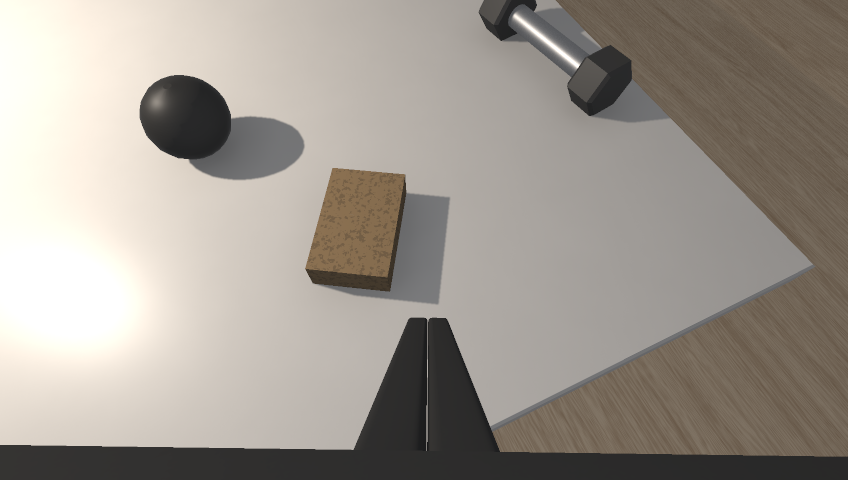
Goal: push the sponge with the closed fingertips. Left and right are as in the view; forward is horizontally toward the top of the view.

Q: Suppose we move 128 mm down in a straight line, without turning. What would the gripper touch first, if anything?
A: Nothing
